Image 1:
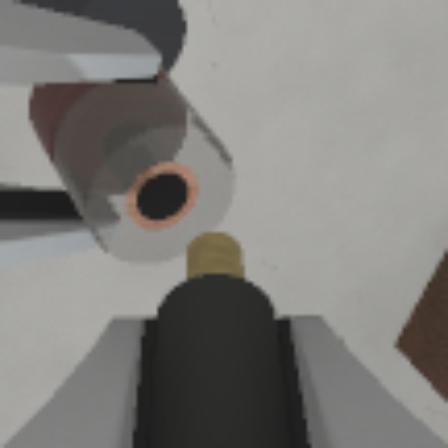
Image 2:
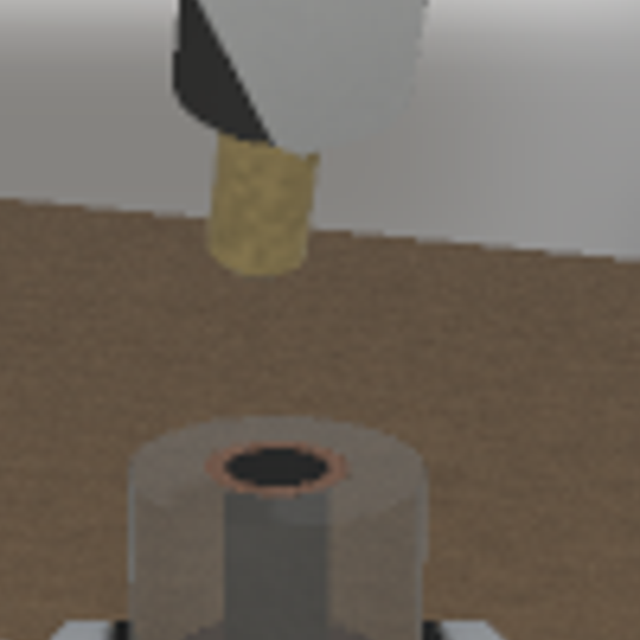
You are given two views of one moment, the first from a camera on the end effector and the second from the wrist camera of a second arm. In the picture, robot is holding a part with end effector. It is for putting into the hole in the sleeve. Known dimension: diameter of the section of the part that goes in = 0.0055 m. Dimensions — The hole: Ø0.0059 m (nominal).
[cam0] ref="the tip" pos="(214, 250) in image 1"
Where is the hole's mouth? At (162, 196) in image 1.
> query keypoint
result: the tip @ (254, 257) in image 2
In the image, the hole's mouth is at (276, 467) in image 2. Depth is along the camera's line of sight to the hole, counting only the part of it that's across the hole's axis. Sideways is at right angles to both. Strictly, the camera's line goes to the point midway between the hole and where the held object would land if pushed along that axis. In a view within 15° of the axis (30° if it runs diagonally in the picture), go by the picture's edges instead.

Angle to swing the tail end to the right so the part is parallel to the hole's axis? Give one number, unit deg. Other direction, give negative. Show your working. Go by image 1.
Tip at (214, 250)
20 mm back along its center line: (218, 393)
If it were straight, that would be at (305, 382)
The difference has a component of 78.3 px to the left
At about 12.01 px/mm, that's 78.3 / 12.01 = 6.5 mm
Its tail end leans asin(6.5 / 20) = 19° that way, so its tip points to the right
Answer: +19

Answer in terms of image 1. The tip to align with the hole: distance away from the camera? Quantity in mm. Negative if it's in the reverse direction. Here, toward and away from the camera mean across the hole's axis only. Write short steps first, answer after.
Image 1: tip at (214, 250), hole at (162, 196)
Image 2: tip at (254, 257), hole at (276, 467)
Let g be the gap along the axis, d the offset away from image 1's camera, and s the offset to the right in image 1
s ≈ 1.2 mm
In image 1 it looks 7.1 mm out along the axis: 0.62 g + 0.78 d - 0.01 s = 7.1
In image 2 it looks 11.4 mm out along the axis: 0.93 g + 0.26 d + 0.26 s = 11.4
Solving: g = 12.1 mm, d = -0.5 mm
Answer: +0.5

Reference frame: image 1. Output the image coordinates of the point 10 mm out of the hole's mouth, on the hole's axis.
(198, 249)

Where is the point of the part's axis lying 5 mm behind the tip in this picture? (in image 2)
(264, 182)

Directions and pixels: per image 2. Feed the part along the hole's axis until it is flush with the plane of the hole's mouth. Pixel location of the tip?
(255, 464)

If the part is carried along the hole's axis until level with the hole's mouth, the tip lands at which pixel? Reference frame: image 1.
(169, 186)

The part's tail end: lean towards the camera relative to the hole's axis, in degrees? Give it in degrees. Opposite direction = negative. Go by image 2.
+21

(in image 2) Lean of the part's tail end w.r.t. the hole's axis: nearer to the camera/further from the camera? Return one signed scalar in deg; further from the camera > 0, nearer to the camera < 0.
-21

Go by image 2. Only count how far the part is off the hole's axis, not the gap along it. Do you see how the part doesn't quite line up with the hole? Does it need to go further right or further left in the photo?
It needs to go further right.
